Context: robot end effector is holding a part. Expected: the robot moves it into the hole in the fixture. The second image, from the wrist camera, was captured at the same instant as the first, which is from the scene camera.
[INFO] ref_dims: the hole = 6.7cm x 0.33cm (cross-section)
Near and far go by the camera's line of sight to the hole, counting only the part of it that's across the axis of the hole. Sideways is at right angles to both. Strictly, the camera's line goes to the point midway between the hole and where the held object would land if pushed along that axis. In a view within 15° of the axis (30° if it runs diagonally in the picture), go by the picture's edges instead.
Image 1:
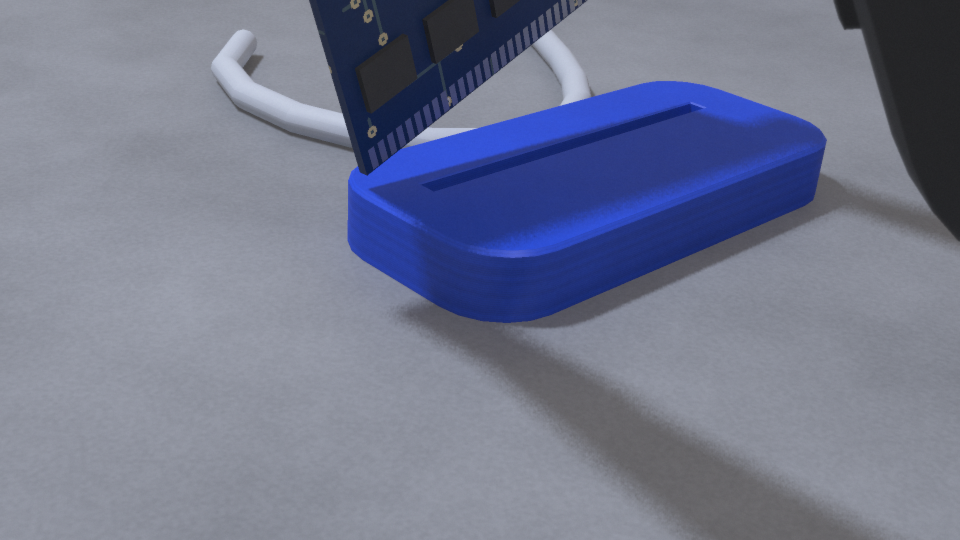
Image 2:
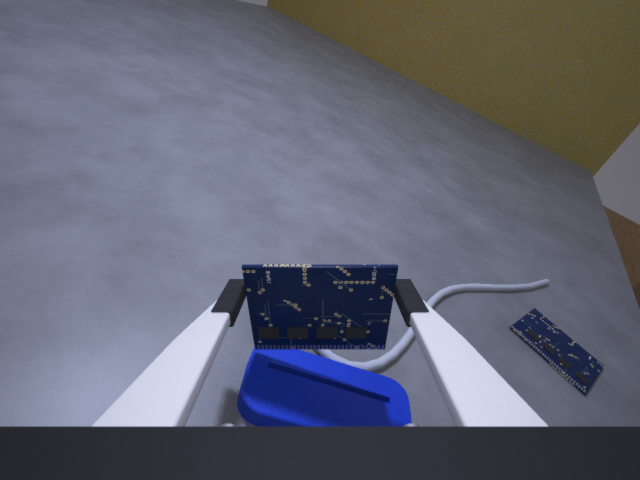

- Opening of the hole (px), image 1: (576, 141)
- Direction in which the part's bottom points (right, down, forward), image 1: [0.16, 0.71, 0.68]
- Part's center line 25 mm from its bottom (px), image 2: (320, 314)
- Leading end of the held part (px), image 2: (320, 348)
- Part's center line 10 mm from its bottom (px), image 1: (494, 10)
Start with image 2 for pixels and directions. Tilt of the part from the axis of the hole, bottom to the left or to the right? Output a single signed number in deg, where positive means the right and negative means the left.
18
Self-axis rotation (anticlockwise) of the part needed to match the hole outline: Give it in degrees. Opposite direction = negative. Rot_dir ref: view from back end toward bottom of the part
-5
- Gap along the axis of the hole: 1.36 cm
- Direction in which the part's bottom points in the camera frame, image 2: [0.00, 0.80, 0.60]
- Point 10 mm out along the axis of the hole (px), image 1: (582, 85)
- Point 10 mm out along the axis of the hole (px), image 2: (337, 371)
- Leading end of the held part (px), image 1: (503, 63)
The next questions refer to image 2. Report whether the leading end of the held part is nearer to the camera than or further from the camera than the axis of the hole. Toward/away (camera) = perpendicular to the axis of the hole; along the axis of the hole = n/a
Further
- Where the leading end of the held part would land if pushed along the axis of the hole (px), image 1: (497, 142)
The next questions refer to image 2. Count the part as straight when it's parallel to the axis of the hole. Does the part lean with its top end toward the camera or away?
toward
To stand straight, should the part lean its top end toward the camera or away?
away
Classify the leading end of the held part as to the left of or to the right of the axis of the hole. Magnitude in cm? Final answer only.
1.34 cm left
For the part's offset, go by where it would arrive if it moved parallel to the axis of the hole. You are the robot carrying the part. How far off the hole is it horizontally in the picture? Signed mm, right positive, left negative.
-13.4 mm
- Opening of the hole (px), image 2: (330, 382)
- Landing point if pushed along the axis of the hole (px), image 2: (311, 364)
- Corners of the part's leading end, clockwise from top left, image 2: (257, 347), (382, 347), (382, 349), (257, 349)
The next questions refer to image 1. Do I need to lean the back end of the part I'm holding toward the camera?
No.
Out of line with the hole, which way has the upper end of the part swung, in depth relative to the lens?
Toward the lens
